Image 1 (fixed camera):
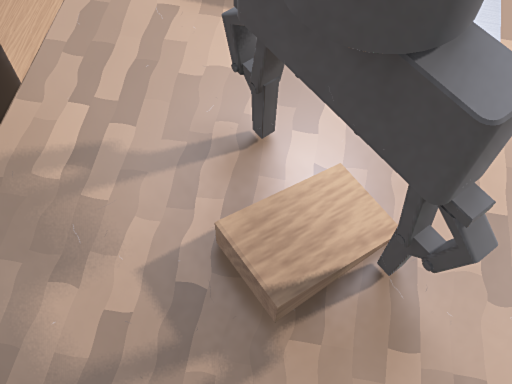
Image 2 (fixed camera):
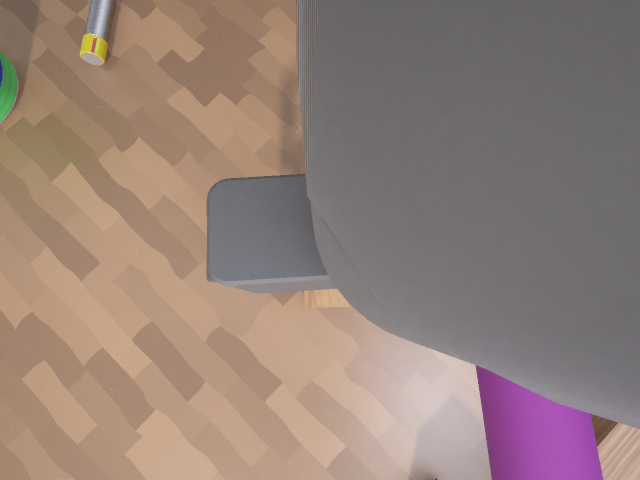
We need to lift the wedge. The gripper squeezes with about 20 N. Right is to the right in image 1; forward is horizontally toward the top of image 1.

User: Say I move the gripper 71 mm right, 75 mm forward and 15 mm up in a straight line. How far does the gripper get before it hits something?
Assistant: All the way
